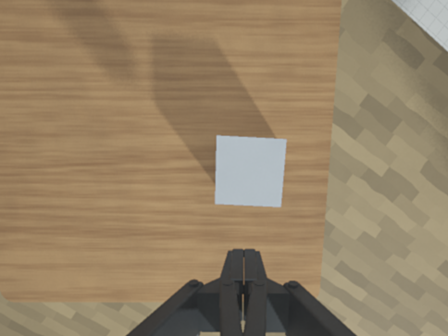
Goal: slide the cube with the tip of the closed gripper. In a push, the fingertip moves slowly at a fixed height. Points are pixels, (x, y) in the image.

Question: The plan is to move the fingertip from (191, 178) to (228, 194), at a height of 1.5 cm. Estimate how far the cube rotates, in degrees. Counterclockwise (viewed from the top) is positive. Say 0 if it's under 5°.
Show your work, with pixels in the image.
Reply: In the image, it goes mostly right.
The center of mass is at (249, 169).
The push's line passes below the center of mass.
Pushing right, below the center of mass, turns it counterclockwise.
Answer: 31
